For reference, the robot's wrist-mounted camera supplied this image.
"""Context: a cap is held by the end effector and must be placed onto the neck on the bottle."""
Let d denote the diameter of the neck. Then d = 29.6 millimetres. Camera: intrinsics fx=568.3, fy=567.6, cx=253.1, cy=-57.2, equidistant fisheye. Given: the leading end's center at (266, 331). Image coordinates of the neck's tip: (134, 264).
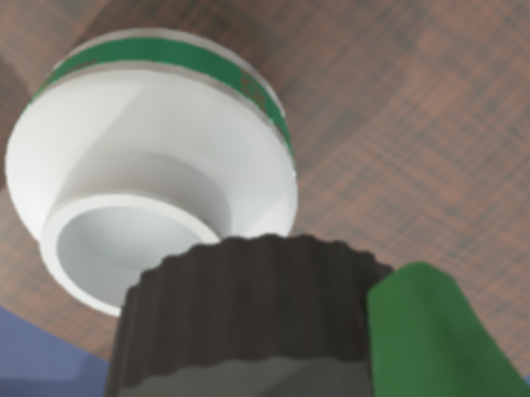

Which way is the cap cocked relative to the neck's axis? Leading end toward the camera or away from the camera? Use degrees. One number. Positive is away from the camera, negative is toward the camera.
0
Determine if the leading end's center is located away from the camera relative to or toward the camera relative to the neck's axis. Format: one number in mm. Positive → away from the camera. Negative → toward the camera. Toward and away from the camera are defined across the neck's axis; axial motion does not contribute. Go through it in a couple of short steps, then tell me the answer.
Leading end at (266, 331), neck at (134, 264)
Gap along the axis ≈ 16.5 mm
Pushed straight on, it lands at (261, 242)
Its miss has a component of 34.3 px toward the camera
Scale that way ≈ 4.56 px/mm
Offset = 34.3 / 4.56 = 7.5 mm
=> -7.5
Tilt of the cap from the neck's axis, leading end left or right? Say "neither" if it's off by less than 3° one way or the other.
neither
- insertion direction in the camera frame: [-0.02, -0.25, 0.97]
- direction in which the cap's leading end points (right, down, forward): [-0.02, -0.25, 0.97]
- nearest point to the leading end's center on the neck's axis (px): (117, 350)
